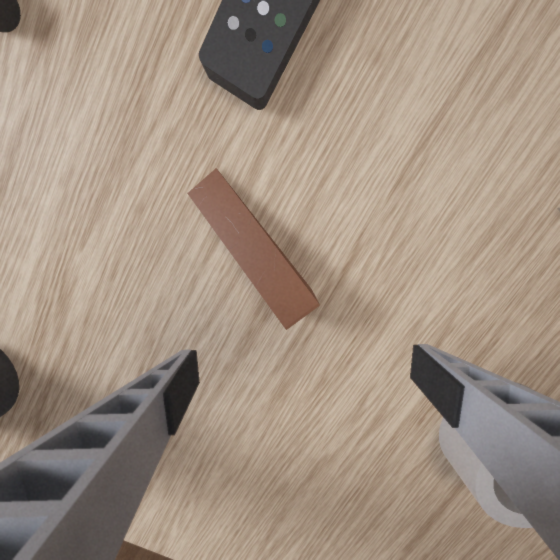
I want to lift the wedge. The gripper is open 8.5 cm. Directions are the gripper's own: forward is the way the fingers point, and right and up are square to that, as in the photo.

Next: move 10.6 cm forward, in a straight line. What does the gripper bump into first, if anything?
Nothing
